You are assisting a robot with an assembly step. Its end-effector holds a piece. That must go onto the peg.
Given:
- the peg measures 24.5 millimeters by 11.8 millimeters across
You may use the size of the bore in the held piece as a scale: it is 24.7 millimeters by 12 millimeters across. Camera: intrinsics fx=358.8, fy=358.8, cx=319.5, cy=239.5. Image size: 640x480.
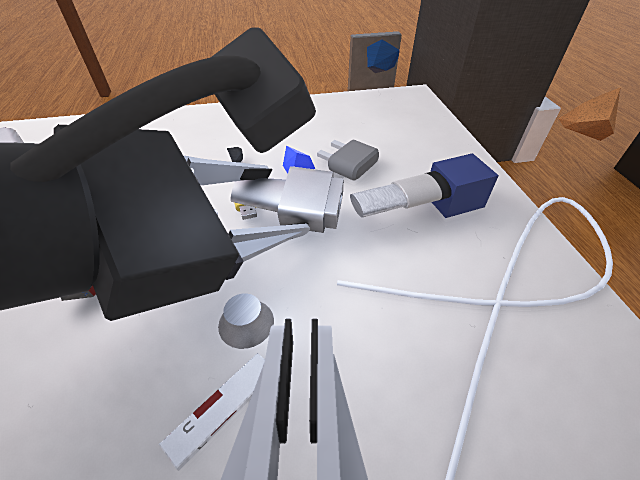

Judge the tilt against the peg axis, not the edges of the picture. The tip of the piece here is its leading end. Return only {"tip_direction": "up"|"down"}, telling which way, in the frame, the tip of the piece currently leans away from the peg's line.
{"tip_direction": "down"}
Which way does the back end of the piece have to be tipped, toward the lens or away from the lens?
Toward the lens
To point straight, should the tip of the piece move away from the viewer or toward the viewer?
away
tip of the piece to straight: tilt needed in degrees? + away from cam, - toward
+22°
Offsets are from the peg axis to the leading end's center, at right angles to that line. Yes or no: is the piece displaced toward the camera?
No
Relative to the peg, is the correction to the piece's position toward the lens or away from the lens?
Toward the lens
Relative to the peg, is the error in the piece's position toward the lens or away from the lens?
Away from the lens
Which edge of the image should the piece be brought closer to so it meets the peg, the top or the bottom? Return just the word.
bottom
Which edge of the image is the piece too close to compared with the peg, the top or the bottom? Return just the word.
top
